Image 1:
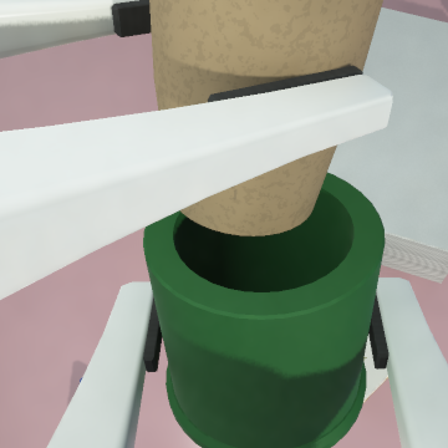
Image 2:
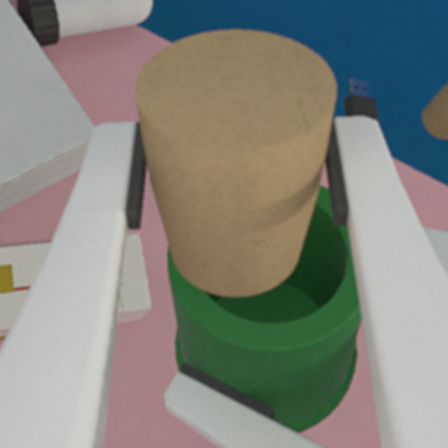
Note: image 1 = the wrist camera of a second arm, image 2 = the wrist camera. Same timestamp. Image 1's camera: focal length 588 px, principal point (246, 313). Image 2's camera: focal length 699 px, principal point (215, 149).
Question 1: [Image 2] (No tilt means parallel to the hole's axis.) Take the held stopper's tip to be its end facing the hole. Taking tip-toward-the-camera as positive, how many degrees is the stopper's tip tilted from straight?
8 degrees

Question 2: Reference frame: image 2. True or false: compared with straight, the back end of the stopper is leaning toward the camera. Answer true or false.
false

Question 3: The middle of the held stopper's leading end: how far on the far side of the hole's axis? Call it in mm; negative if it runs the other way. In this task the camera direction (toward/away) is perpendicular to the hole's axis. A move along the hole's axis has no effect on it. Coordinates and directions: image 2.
0

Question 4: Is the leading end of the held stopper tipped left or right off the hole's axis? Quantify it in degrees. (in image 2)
left, 1°

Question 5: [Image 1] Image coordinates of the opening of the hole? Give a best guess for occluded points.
(263, 227)

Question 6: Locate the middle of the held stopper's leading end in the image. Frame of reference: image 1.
(242, 191)

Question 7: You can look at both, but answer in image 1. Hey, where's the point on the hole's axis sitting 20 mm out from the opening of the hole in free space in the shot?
(260, 109)

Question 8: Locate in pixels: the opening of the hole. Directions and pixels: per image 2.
(269, 251)

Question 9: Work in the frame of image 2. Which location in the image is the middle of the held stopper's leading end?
(235, 243)

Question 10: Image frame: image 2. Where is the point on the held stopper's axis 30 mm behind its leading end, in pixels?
(235, 112)

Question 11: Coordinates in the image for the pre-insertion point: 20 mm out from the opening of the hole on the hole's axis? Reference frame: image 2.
(272, 185)

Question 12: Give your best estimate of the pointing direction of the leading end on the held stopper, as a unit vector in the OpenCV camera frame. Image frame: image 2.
[0.02, 0.75, 0.66]

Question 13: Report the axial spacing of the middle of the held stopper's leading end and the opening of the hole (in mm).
3 mm

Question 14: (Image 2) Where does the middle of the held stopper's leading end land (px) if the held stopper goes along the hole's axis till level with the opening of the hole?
(235, 252)

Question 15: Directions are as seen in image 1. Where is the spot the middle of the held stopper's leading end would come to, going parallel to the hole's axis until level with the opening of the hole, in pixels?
(243, 207)
